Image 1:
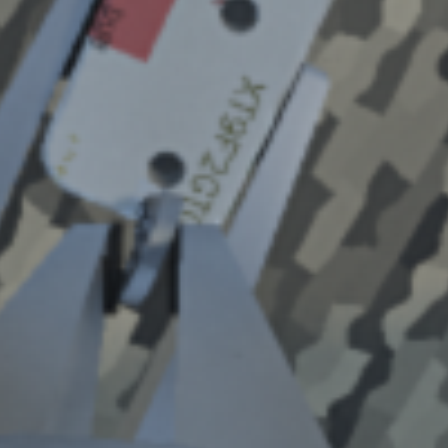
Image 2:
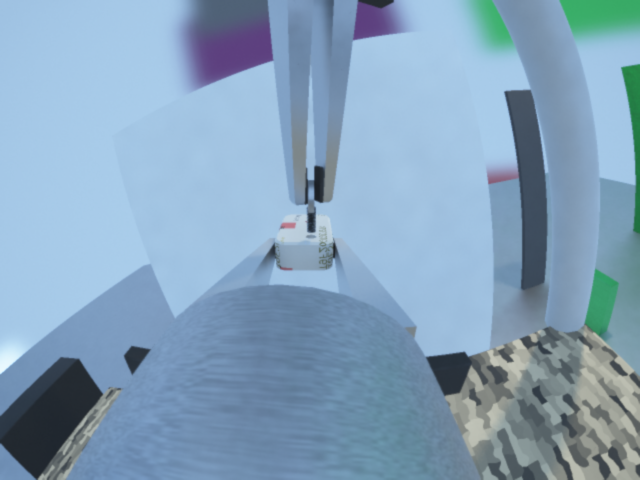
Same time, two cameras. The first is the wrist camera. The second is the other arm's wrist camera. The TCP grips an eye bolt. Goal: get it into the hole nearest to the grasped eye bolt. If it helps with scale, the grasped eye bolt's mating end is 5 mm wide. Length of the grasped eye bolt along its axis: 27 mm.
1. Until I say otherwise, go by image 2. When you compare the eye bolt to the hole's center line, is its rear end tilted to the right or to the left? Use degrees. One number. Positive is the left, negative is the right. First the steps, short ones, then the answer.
Leading end at (311, 231)
20 mm back along its center line: (311, 194)
If it were straight, that would be at (311, 194)
The difference has a component of 0.0 px to the left
At about 1.98 px/mm, that's 0.0 / 1.98 = 0.0 mm
Its rear end leans asin(0.0 / 20) = 0° that way
Final answer: 0
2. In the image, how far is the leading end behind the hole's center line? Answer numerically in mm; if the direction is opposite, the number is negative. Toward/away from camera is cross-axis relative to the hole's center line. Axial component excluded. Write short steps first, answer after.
Image 2: leading end at (311, 231), hole at (310, 236)
Image 1: leading end at (153, 209), hole at (166, 170)
Let g be the gap along the axis, d the offset away from image 2's camera, and s the offset to the right in image 2
s ≈ 0.3 mm
In image 2 it looks 2.6 mm out along the axis: 0.94 g + 0.33 d = 2.6
In image 1 it looks 6.2 mm out along the axis: 0.25 g - 0.92 d + 0.31 s = 6.2
Solving: g = 4.7 mm, d = -5.4 mm
Final answer: -5.4
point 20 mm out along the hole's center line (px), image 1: (163, 205)
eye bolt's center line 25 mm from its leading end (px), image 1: (148, 260)
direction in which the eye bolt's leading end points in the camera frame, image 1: [-0.02, -0.33, 0.94]
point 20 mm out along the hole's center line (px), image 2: (310, 200)
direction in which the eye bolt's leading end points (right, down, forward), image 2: [0.00, 0.94, 0.35]
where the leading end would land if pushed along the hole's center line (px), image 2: (311, 239)
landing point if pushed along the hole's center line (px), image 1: (154, 201)
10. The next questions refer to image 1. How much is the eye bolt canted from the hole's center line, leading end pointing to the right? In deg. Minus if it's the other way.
0
